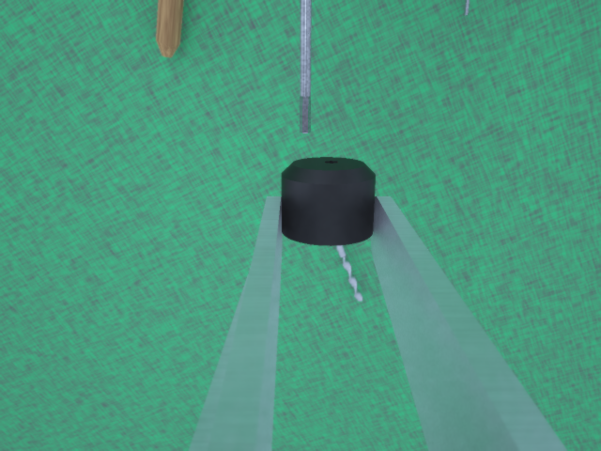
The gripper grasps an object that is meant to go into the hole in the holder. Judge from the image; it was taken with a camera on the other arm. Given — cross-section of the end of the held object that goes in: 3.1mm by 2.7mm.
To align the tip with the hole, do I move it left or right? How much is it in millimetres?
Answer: Right, 6.7 mm
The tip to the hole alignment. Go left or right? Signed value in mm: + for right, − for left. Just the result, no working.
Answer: 6.7
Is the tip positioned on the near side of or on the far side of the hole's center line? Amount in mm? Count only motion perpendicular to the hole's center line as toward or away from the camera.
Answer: Far side, 28.4 mm
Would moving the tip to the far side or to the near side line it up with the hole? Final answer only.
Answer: Near side
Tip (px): (305, 132)
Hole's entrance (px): (331, 162)
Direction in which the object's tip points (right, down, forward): [0.00, 0.95, 0.32]
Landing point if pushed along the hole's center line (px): (305, 143)
